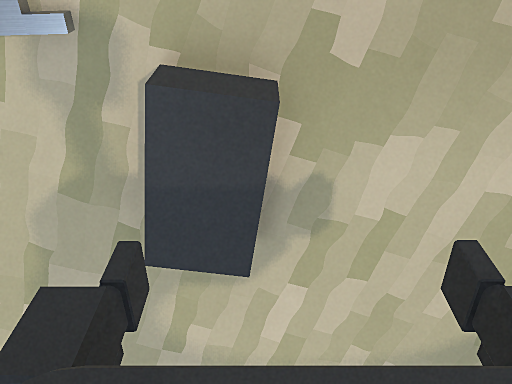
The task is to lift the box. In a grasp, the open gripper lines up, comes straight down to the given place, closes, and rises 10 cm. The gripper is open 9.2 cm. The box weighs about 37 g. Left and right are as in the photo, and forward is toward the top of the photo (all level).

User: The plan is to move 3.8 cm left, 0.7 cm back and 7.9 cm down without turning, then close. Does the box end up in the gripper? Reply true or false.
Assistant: true

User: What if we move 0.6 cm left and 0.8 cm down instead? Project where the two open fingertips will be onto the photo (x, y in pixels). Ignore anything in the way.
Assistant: (134, 248) and (419, 247)

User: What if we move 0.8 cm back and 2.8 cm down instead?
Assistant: (165, 231) and (413, 230)

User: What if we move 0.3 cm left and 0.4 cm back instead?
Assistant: (136, 274) and (432, 274)

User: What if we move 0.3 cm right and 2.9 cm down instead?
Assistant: (172, 213) and (426, 212)

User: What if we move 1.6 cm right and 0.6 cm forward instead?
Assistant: (196, 250) and (505, 249)

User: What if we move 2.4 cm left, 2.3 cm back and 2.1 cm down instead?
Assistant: (103, 273) and (347, 273)
